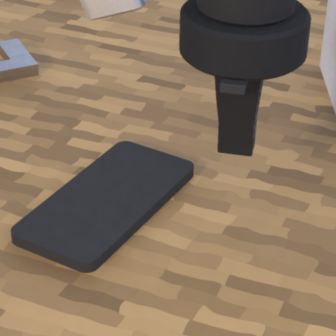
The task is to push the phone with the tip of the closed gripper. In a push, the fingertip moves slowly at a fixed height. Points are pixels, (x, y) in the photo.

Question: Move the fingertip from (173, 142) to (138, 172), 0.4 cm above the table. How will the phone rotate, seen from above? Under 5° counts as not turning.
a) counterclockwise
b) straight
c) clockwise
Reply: b
